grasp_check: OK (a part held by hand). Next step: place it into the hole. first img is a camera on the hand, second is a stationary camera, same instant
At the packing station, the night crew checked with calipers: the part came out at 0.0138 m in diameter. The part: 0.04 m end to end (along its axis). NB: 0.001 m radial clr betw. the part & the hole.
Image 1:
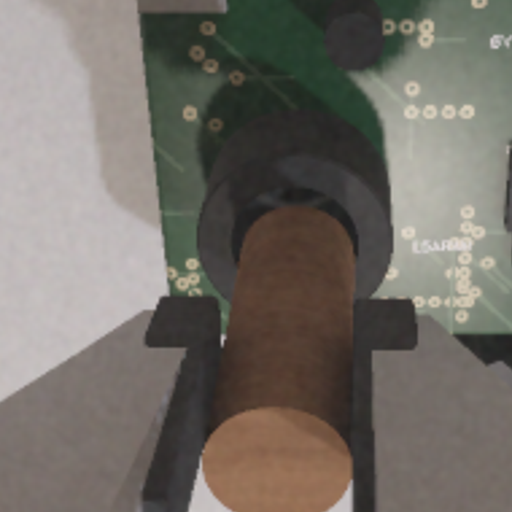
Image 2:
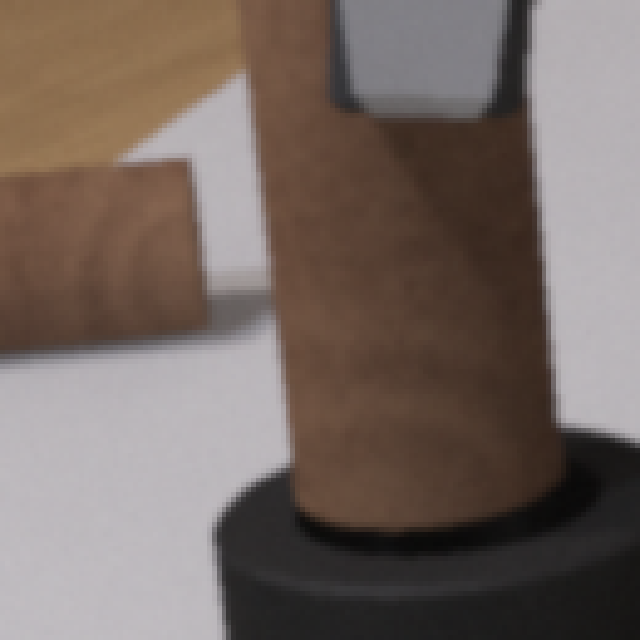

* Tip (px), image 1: (297, 256)
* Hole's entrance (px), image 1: (294, 245)
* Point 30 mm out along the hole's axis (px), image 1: (280, 386)
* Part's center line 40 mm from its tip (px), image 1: (277, 466)
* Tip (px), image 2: (429, 479)
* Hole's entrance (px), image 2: (448, 501)
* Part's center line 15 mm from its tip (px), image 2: (399, 194)
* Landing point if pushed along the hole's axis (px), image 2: (432, 505)
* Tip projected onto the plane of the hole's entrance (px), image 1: (298, 250)

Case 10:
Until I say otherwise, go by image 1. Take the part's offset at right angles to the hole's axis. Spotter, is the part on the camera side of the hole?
No

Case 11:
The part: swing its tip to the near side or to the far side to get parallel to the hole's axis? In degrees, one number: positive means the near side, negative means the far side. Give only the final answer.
0
